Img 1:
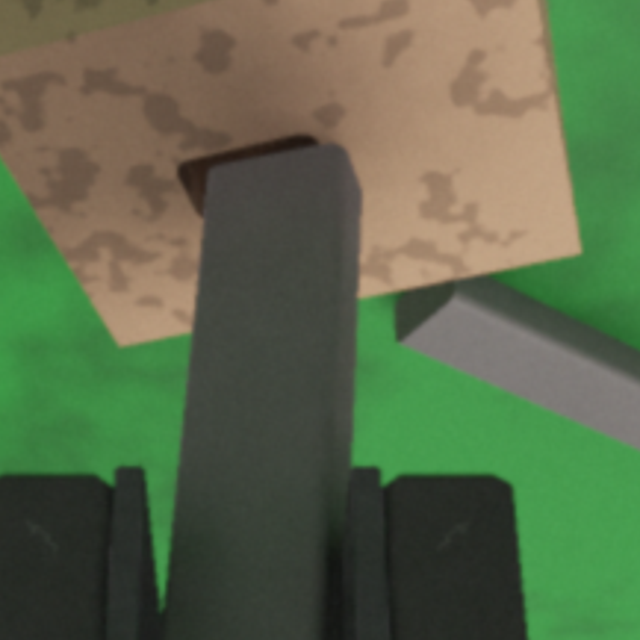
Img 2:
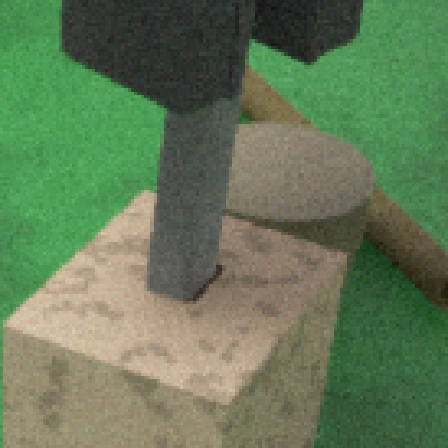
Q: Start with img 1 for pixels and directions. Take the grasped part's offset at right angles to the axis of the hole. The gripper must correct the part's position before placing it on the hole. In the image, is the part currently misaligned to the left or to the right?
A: To the right

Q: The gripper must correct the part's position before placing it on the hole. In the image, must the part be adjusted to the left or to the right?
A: To the left

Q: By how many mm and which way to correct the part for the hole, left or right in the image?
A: 2 mm left

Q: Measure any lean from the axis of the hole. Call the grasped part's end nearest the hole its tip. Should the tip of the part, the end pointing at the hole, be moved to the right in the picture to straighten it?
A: No
